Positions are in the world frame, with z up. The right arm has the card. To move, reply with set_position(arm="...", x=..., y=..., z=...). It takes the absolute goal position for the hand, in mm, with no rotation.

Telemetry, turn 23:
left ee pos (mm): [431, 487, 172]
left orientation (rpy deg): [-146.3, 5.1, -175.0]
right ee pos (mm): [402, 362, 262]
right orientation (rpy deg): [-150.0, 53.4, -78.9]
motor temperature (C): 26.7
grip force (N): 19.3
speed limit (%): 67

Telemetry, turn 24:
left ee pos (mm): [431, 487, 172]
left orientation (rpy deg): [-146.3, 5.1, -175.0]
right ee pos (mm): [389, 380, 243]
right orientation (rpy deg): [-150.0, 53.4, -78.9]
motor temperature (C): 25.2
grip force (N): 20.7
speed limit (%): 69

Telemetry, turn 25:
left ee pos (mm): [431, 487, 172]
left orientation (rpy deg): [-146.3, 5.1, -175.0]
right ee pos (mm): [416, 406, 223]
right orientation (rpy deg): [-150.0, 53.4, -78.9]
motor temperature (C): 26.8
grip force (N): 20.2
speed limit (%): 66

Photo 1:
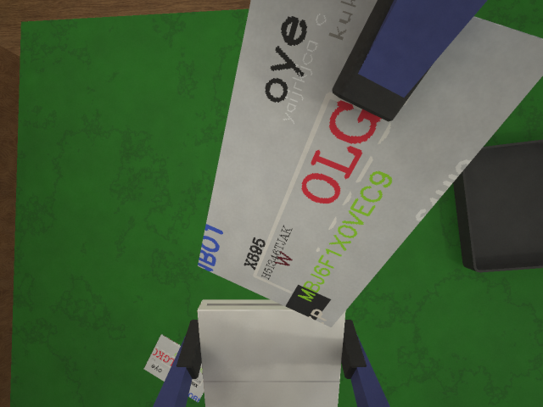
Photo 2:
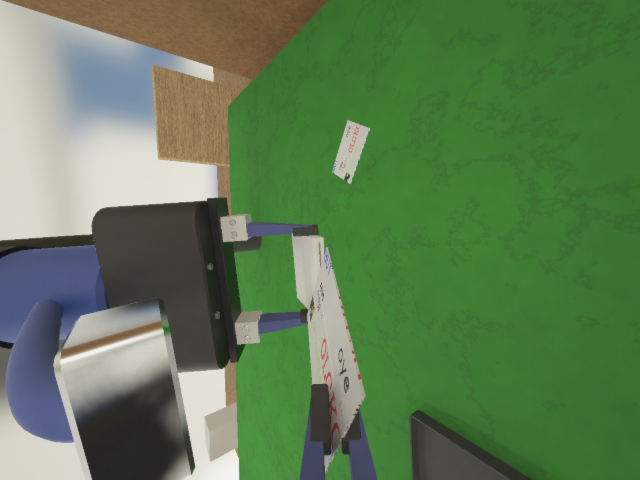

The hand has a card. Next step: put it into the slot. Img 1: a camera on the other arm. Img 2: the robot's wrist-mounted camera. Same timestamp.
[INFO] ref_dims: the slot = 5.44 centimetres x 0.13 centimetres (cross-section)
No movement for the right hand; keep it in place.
set_position(arm="right", x=416, y=406, z=223)
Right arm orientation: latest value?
[-150.0, 53.4, -78.9]
